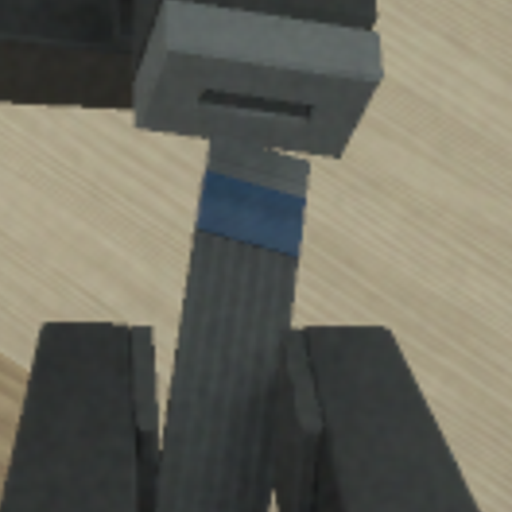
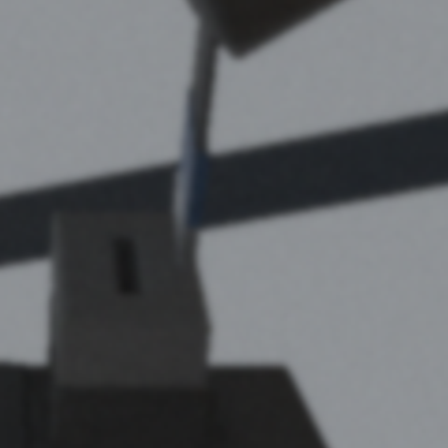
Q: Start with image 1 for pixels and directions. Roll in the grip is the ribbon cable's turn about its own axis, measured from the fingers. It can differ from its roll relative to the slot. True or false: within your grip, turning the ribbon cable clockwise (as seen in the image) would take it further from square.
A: True
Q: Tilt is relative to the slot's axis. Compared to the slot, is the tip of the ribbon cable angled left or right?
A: Right.
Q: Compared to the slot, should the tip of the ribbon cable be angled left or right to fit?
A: Left.
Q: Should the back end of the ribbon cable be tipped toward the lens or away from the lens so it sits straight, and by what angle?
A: Away from the lens, 2°
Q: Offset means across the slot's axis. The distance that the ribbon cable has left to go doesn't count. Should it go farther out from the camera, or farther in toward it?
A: Farther in toward the camera, 4.3 mm.
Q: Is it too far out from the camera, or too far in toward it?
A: Too far out from the camera, 4.3 mm.
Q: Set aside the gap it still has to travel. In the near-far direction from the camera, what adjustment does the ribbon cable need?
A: Move it nearer the camera.
